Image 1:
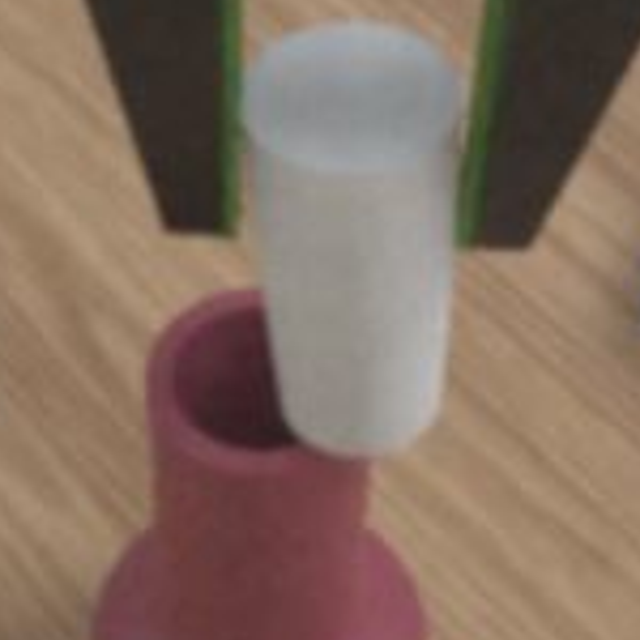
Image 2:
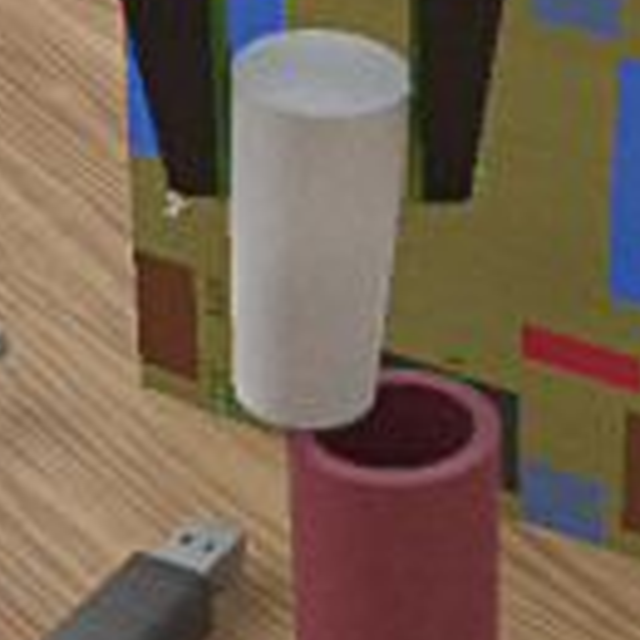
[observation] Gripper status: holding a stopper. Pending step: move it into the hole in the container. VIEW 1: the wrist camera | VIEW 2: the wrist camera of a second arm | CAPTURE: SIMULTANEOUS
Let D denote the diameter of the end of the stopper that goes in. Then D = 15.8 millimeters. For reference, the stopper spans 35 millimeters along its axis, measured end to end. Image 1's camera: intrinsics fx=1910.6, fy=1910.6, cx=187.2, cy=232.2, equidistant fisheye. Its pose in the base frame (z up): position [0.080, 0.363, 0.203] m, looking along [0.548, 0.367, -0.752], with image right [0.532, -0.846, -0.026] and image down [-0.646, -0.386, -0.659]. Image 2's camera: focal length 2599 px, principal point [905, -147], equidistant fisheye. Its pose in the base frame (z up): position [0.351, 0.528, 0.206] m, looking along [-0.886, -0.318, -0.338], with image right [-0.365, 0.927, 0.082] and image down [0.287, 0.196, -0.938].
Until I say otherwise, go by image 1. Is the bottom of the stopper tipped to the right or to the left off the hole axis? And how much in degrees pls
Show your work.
Bottom at [361, 393]
30 mm back along its center line: [352, 145]
If it were straight, that would be at [378, 157]
The difference has a component of 26.5 px to the left
At about 13.18 px/mm, that's 26.5 / 13.18 = 2.0 mm
Its upper end leans asin(2.0 / 30) = 4° that way, so its bottom points to the right
Answer: right, 4°
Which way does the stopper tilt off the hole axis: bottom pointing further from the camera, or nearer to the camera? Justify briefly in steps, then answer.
If it were straight, the stopper would be seen about 36° from end-on
It's seen about 39° from end-on
Its upper end leans 39 - 36 = 3° further from the camera, so its bottom points nearer to the camera
Answer: nearer
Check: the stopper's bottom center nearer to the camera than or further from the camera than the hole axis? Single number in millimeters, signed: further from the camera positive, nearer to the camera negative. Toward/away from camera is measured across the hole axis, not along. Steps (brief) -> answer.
Image 1: bottom at [361, 393], hole at [261, 377]
Image 2: bottom at [304, 387], hole at [392, 424]
Let g be the gap along the axis, d the offset away from image 1's camera, and s the offset to the right in image 1
s ≈ 8.9 mm
In image 1 it looks -1.4 mm out along the axis: 0.6 g + 0.8 d - 0.03 s = -1.4
In image 2 it looks 3.6 mm out along the axis: 0.84 g - 0.54 d + 0.04 s = 3.6
Solving: g = 2.0 mm, d = -2.9 mm
Answer: -2.9
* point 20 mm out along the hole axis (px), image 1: [262, 229]
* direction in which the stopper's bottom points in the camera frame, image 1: [0.09, 0.69, 0.72]
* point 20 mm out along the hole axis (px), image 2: [391, 246]
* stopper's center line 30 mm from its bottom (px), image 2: [319, 121]
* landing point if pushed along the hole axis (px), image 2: [305, 405]
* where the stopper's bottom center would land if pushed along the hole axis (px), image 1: [360, 407]
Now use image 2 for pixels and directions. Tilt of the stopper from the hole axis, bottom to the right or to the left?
left
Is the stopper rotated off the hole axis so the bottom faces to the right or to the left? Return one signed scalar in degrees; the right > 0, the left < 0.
-4
